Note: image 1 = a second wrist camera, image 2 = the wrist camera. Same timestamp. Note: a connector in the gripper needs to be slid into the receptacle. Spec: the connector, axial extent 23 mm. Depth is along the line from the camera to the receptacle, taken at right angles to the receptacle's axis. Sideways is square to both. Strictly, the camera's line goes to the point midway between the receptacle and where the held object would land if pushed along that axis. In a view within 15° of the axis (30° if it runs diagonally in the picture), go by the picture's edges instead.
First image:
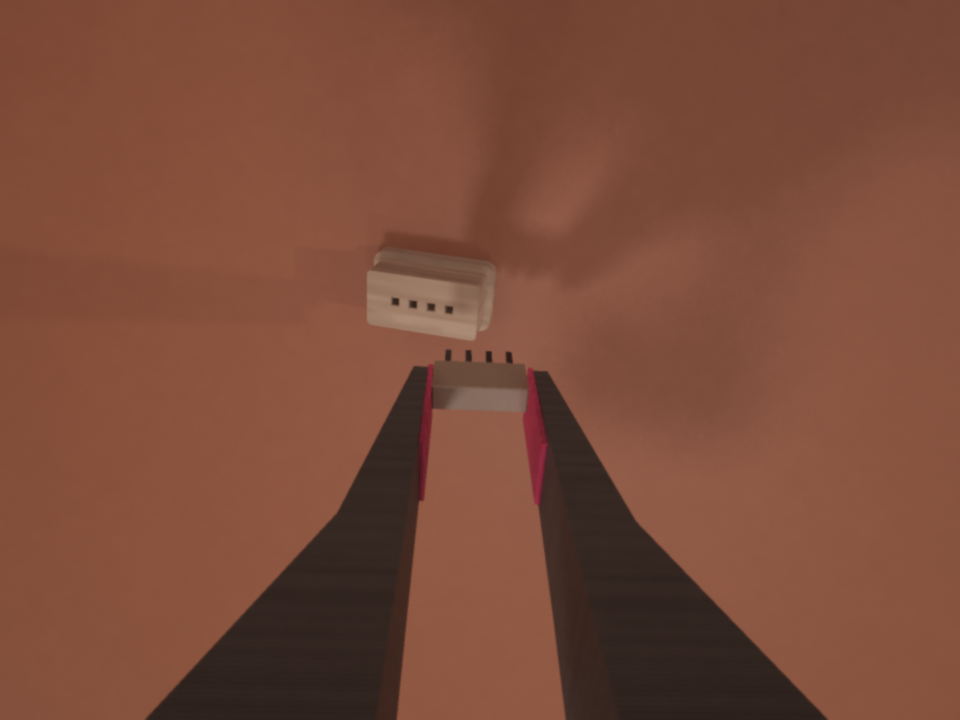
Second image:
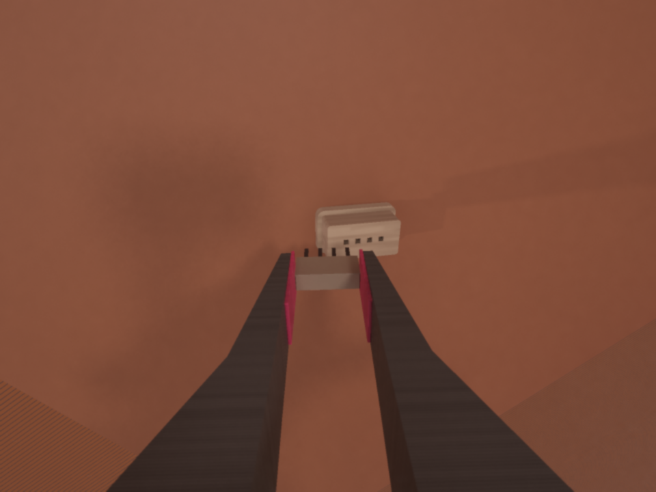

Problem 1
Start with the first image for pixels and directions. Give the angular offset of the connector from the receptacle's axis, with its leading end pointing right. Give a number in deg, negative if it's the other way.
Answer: -11
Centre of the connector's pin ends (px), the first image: (478, 353)
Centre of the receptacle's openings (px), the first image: (421, 306)
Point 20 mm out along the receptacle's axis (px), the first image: (399, 336)
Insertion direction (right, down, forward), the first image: [0.19, -0.45, 0.88]
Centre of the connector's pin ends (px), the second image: (326, 249)
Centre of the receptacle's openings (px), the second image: (364, 240)
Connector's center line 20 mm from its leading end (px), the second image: (327, 278)
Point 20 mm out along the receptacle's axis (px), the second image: (379, 264)
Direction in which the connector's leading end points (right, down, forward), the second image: [-0.02, -0.47, 0.88]
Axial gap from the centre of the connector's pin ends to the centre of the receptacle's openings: 13.2 mm
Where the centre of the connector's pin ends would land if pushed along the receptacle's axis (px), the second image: (319, 234)
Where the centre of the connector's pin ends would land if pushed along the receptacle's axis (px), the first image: (487, 332)
